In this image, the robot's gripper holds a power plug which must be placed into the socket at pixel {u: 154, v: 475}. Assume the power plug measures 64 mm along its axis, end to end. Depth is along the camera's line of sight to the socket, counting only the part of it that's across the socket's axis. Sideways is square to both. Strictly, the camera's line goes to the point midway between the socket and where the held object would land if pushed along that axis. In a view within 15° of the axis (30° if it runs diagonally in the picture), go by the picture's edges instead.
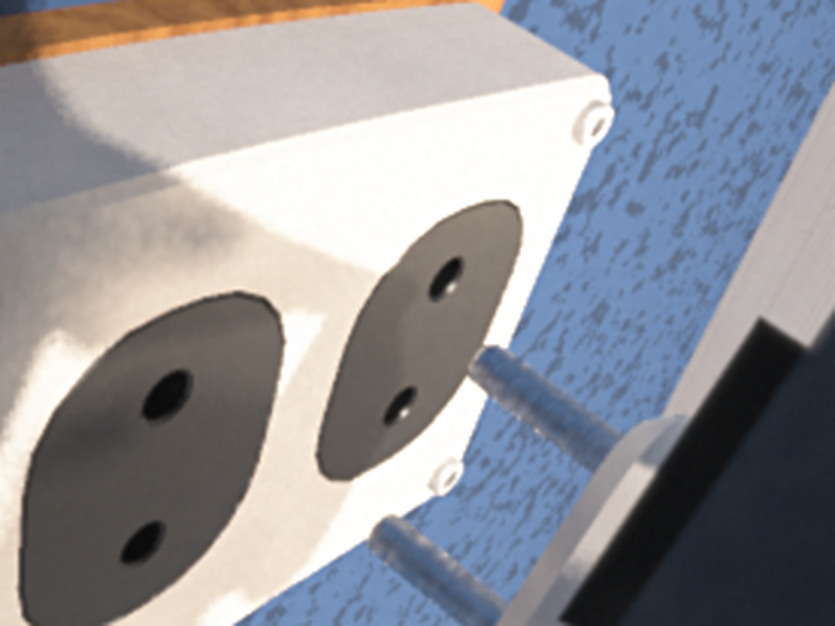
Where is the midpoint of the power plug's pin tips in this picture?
[427, 445]
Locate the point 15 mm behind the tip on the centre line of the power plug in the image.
[553, 543]
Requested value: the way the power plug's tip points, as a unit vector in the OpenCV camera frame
[-0.80, -0.57, 0.20]
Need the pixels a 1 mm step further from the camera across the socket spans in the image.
5.4
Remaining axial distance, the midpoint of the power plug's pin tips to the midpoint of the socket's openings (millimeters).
17.8 mm
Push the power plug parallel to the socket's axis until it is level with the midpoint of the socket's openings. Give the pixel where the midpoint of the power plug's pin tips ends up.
[295, 340]
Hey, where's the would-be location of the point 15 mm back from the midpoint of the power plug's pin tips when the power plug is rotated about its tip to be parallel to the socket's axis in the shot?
[553, 543]
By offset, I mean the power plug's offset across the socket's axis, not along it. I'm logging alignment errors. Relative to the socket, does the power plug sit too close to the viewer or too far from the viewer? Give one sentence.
It sits too far from the viewer.
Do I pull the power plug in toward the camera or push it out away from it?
Pull it in toward the camera, 4.2 mm.
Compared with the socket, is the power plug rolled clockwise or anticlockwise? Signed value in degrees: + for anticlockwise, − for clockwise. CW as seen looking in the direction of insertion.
-23
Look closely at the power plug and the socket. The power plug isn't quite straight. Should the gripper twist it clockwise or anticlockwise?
anticlockwise
